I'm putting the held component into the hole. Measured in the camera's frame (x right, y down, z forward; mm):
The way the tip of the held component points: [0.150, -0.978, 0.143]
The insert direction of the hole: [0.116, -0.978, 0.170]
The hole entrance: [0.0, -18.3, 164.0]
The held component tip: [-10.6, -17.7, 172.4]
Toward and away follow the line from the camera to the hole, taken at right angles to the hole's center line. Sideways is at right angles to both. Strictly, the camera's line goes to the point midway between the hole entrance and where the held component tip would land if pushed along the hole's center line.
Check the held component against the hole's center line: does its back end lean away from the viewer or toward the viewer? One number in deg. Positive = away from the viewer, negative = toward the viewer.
+2

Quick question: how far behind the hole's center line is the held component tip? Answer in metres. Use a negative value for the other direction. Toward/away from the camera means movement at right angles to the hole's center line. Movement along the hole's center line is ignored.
+0.009

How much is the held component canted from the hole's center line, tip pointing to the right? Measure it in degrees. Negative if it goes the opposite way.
+2

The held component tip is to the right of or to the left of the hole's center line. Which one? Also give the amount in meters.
0.010 m left
